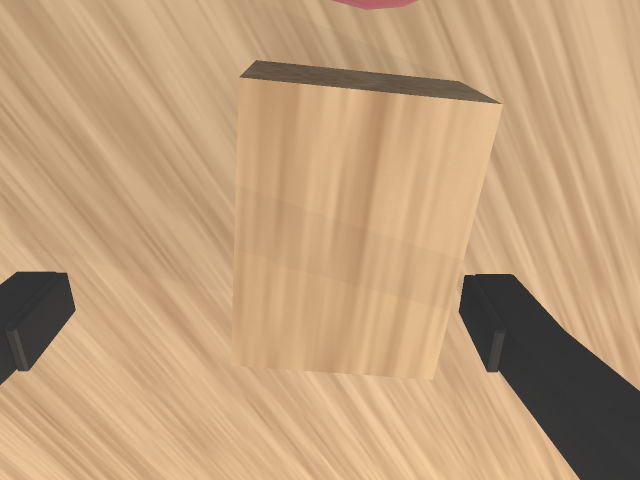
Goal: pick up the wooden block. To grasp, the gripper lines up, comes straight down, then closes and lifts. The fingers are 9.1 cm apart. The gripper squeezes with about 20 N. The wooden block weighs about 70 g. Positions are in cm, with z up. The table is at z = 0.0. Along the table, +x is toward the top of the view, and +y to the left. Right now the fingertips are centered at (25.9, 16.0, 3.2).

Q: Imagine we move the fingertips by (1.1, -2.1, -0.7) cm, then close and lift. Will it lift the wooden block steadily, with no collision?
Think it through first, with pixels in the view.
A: Open fingertips: (163, 235) and (545, 238)
Their height above the table: 2.5 cm
Way in: clear.
The fingers overlap it by 0.7 cm from their tips.
Width at the pads: 5.2 cm
Once gripped, the pads press on it about 5° from head-on.
Weight: about 70 g
Center of mass: (345, 222), 0.0 cm horizontally from the middle of where it's gripped
The pads can hold that.
Answer: Yes

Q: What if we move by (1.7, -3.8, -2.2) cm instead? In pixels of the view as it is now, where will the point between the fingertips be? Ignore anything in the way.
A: (419, 190)

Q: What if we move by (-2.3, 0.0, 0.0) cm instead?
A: (272, 370)

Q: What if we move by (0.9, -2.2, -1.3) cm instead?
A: (357, 233)

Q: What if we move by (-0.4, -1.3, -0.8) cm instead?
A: (322, 288)

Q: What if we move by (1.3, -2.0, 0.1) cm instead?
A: (353, 240)

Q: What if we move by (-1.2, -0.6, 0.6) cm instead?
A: (292, 352)
